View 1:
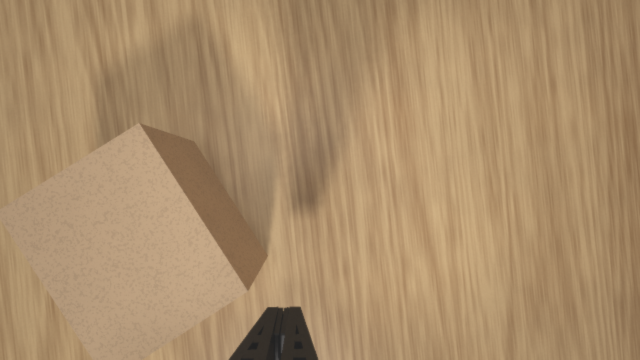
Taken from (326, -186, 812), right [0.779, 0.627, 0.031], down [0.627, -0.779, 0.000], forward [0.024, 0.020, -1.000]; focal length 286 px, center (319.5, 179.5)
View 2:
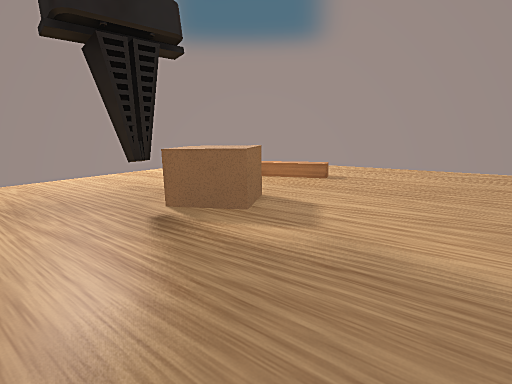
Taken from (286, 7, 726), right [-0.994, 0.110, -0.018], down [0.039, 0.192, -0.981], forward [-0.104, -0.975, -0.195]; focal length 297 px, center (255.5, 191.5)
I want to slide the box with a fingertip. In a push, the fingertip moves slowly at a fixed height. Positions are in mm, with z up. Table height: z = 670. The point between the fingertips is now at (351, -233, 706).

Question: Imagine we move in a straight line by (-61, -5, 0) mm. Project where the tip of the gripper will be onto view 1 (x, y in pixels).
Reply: (144, 230)

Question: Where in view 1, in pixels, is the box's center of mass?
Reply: (159, 238)

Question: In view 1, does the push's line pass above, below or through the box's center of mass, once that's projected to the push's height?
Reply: Above it

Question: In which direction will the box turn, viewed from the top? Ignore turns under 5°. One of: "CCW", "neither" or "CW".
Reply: CCW
